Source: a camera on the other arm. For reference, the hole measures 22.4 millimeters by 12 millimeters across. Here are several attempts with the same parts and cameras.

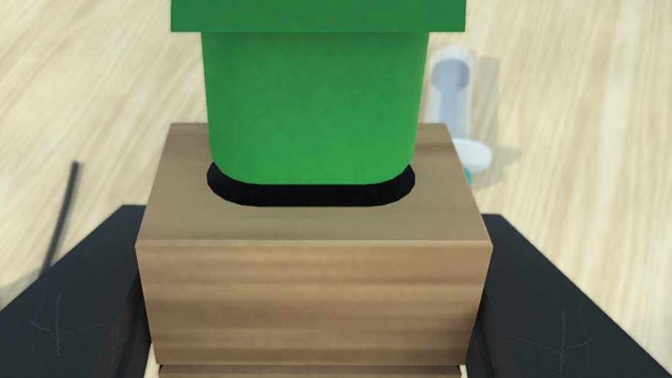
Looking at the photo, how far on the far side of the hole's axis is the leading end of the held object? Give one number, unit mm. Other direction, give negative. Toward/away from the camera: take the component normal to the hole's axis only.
0

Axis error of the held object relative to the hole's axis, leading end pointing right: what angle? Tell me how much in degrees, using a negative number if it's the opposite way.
0
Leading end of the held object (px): (311,156)
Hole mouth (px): (310,174)

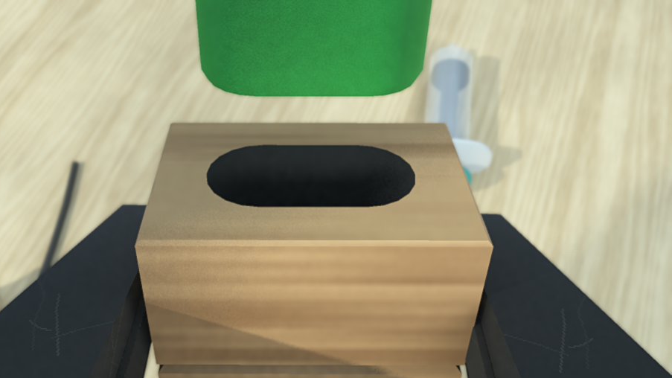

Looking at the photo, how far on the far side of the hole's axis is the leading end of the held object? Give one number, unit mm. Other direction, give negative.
0

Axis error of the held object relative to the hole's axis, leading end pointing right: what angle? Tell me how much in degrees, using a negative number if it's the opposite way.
0
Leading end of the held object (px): (311,71)
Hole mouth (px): (310,174)

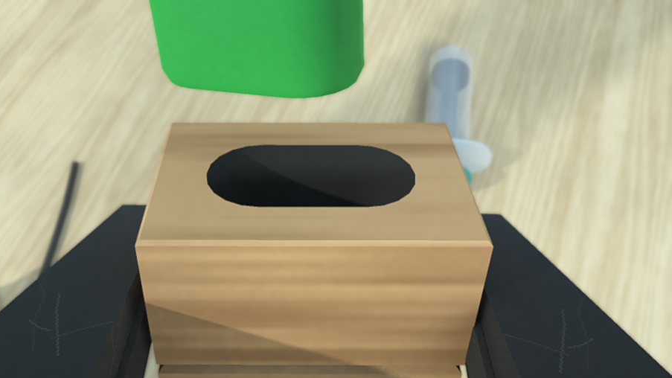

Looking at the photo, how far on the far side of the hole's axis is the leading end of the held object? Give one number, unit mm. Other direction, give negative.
2

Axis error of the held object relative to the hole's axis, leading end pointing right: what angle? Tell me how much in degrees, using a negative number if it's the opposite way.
5
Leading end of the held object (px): (260,74)
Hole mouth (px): (310,174)

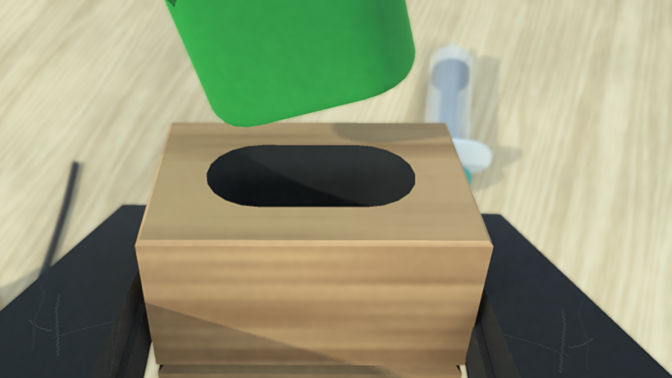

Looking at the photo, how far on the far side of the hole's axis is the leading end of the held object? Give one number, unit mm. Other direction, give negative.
2

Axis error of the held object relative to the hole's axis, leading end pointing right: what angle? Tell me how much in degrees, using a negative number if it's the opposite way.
17
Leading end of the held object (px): (313,86)
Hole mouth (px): (310,174)

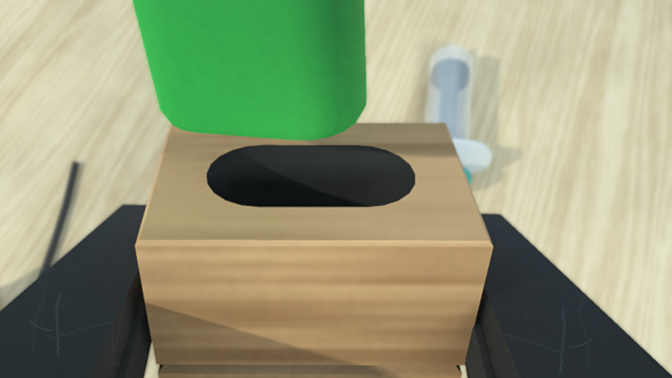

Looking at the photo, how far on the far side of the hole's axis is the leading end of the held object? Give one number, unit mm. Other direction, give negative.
0

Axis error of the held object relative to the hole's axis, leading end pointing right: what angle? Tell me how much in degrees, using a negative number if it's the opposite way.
6
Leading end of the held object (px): (261,108)
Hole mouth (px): (310,174)

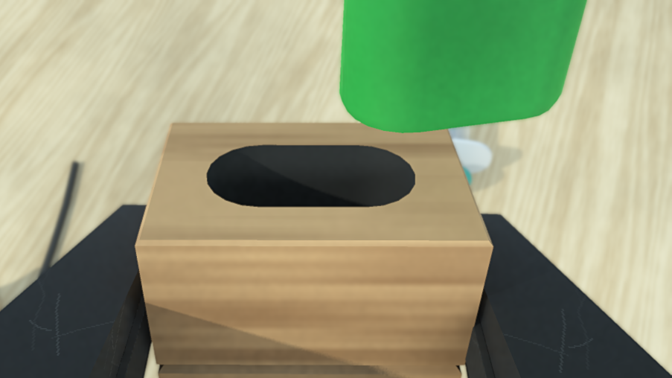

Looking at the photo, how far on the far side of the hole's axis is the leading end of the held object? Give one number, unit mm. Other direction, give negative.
-1

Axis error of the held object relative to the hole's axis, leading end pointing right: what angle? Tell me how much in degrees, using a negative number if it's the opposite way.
0
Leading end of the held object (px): (448,99)
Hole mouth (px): (310,174)

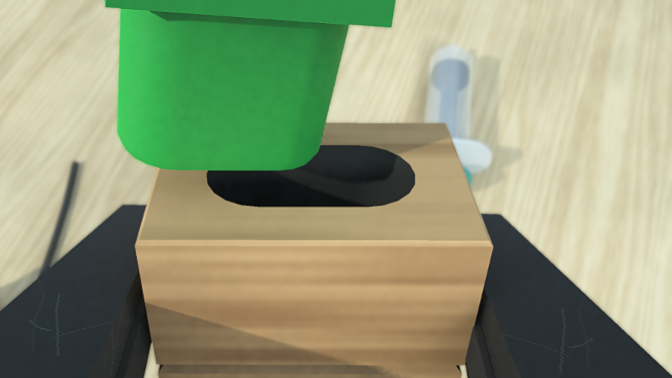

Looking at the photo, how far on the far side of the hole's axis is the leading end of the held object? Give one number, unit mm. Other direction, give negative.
1

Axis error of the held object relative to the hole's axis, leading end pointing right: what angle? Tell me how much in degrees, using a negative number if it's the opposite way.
-10
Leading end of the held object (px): (221,142)
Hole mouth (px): (310,174)

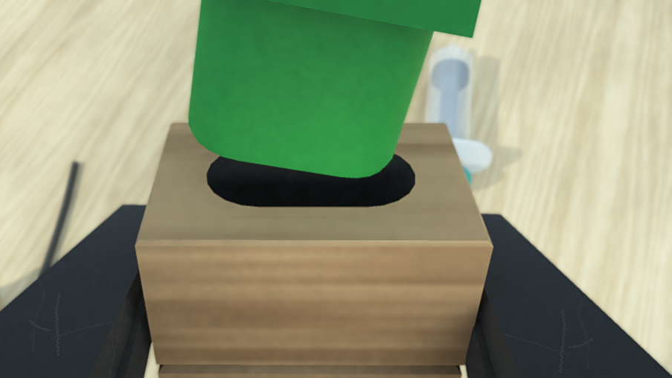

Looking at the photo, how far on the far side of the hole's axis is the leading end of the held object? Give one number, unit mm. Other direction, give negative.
-1

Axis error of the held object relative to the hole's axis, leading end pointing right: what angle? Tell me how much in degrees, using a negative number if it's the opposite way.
-11
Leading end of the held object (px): (290,141)
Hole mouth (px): (310,174)
